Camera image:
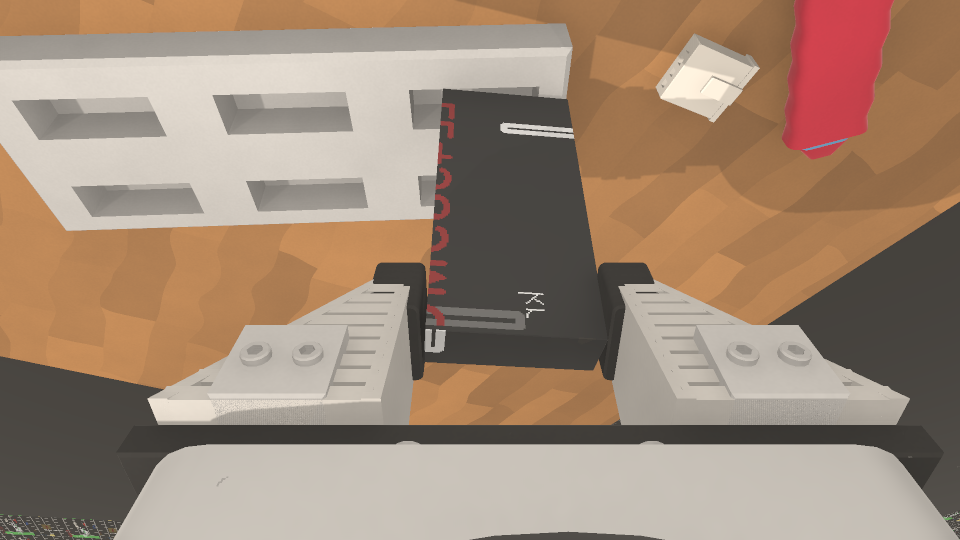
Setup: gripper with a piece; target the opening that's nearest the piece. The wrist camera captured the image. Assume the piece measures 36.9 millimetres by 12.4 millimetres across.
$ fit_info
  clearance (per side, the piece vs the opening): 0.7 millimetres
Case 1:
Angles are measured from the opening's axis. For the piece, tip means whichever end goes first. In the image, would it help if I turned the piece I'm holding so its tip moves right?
No
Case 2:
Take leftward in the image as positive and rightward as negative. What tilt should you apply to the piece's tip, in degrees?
3°
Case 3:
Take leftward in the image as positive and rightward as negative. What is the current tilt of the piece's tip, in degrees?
-3°
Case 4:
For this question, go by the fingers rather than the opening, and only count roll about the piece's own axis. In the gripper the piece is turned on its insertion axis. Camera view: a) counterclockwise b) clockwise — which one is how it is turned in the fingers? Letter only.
b
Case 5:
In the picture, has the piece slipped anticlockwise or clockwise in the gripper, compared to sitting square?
clockwise
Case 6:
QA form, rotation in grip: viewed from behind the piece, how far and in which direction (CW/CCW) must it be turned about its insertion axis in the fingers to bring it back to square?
6° CCW
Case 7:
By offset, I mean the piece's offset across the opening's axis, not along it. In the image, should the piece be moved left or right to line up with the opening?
Left
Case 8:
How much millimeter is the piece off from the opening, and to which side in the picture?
8.5 mm to the right
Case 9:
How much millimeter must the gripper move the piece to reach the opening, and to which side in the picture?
8.5 mm to the left
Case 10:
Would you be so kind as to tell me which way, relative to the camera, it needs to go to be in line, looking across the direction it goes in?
Toward the camera
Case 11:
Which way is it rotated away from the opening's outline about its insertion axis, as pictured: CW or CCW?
CW
